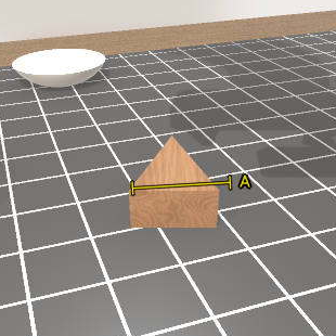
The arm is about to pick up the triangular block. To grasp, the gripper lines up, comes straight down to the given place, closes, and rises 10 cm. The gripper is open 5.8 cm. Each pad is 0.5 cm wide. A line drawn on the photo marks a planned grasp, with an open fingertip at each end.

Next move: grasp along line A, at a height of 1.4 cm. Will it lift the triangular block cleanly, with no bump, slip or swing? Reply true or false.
true
